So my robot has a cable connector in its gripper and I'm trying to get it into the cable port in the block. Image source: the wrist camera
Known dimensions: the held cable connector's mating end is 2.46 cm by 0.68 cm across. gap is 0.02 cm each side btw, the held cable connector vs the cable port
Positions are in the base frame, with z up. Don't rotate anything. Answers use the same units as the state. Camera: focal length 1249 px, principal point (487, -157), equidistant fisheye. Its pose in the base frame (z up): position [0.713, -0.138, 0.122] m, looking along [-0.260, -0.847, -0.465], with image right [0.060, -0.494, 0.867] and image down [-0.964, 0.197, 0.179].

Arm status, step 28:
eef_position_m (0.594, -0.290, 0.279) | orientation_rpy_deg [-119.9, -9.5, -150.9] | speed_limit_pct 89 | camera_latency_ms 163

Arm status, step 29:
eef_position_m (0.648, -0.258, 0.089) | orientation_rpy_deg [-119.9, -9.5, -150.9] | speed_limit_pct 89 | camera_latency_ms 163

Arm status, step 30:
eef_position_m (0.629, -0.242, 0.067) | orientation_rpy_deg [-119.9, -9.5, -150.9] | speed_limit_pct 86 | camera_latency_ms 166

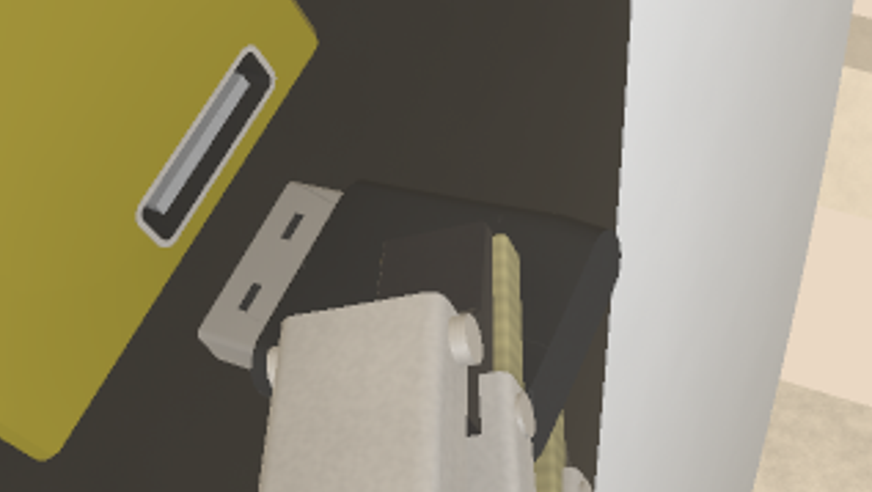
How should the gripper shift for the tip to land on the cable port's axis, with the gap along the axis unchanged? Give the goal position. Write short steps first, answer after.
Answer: Now at (0.629, -0.242, 0.067)
Move by (0.018, 0.003, -0.001)
x: 0.629 + 0.018 = 0.647
y: -0.242 + 0.003 = -0.239
z: 0.067 - 0.001 = 0.066
=> (0.647, -0.239, 0.066)
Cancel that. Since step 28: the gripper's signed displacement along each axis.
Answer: (0.035, 0.048, -0.212)
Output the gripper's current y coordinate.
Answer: -0.242 m
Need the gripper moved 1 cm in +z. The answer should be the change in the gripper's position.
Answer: (0.000, 0.000, 0.010)
